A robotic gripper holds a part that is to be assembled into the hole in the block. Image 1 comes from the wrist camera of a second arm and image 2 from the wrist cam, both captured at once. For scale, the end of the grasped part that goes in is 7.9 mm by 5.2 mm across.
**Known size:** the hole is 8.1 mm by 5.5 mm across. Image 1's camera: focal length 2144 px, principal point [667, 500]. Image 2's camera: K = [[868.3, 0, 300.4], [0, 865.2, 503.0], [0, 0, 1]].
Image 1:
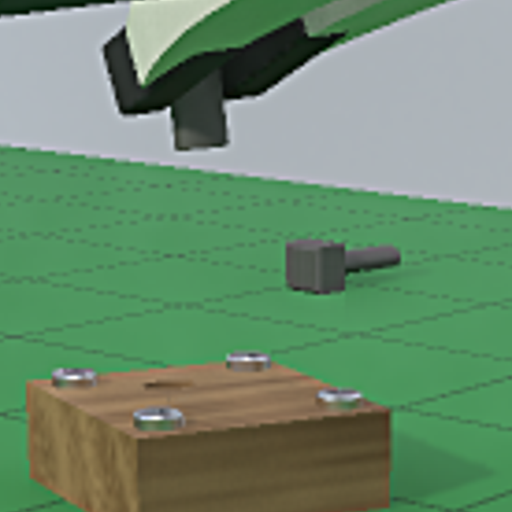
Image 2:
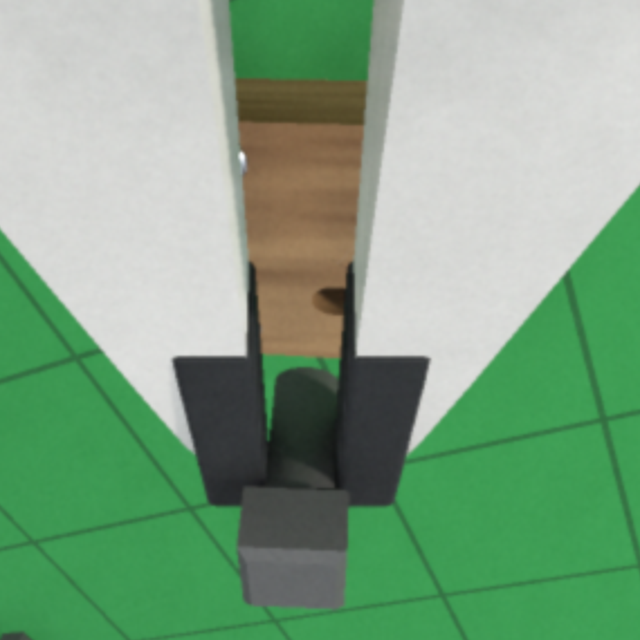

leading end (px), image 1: [202, 148]
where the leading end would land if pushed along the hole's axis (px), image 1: [206, 403]
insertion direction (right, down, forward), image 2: [0.13, -0.73, 0.67]

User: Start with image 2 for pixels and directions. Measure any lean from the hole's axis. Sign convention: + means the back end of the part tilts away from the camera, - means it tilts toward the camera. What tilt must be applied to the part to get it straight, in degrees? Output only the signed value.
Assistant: -6

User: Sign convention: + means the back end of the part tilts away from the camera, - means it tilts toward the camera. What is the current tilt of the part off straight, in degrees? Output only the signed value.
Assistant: +6
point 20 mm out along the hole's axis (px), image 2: [322, 379]
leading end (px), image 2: [306, 380]

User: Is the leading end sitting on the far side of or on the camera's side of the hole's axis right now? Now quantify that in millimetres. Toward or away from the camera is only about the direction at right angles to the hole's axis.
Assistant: camera's side, 13.7 mm

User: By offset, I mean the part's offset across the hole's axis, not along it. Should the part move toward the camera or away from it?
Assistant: away
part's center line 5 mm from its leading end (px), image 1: [198, 112]
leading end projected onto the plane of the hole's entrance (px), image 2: [337, 224]
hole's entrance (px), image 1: [168, 384]
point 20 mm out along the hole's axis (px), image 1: [165, 253]
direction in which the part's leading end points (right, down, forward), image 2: [0.06, -0.81, 0.59]

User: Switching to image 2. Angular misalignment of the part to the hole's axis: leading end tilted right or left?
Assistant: left

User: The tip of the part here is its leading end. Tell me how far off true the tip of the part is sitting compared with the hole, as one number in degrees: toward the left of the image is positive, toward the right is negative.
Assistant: 5°
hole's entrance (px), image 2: [336, 301]
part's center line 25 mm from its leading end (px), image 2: [294, 550]
